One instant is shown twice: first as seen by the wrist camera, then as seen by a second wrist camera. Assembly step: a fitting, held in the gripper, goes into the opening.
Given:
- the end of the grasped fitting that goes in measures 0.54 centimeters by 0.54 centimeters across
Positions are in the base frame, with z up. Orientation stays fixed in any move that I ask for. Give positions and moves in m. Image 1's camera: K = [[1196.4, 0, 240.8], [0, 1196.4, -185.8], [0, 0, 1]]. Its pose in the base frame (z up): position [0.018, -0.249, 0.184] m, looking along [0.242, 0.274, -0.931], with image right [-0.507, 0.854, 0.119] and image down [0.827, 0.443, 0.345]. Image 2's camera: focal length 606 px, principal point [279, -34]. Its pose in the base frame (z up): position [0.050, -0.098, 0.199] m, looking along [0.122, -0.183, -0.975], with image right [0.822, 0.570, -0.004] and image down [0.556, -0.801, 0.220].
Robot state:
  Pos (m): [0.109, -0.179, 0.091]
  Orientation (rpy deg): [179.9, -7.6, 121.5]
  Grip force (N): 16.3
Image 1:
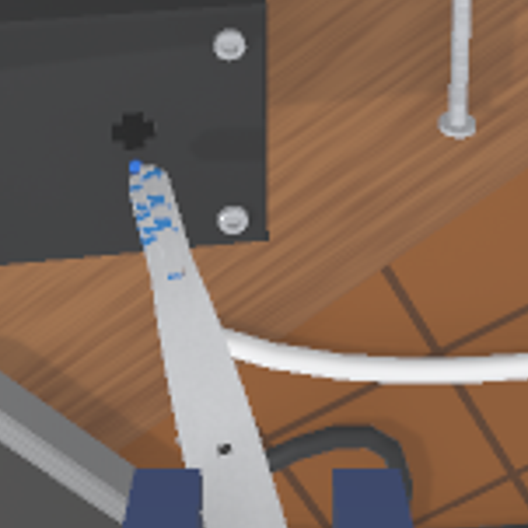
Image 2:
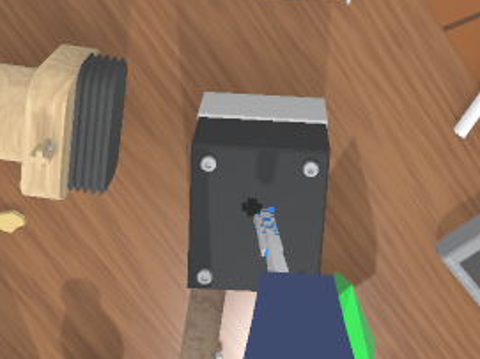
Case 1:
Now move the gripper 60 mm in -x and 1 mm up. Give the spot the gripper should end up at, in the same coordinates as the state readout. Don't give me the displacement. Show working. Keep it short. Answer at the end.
Now at [0.109, -0.179, 0.091]
Move by [-0.060, 0.000, 0.001]
x: 0.109 - 0.060 = 0.049
y: -0.179 + 0.000 = -0.179
z: 0.091 + 0.001 = 0.092
So: [0.049, -0.179, 0.092]
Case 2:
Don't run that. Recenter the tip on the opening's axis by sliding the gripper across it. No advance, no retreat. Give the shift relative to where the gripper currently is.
[-0.002, -0.003, 0.000]
